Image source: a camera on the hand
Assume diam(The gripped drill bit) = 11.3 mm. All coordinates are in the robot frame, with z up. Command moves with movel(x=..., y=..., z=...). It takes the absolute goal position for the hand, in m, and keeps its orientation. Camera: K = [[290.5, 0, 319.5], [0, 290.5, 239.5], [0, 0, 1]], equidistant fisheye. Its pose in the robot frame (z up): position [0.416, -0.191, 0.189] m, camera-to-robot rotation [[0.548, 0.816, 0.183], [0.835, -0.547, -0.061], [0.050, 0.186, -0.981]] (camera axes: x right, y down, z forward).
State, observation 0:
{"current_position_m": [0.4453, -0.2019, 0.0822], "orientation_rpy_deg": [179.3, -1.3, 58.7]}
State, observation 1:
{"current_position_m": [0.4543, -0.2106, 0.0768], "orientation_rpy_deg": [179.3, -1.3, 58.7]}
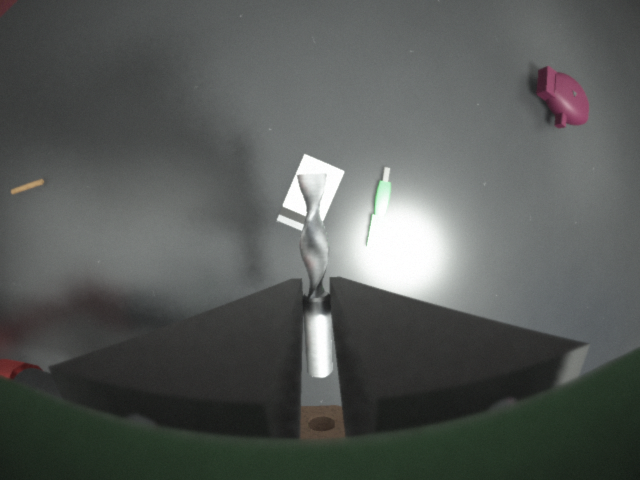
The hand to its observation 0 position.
movel(x=0.4453, y=-0.2019, z=0.0822)
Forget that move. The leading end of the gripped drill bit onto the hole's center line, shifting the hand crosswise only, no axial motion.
movel(x=0.4542, y=-0.2106, z=0.0772)
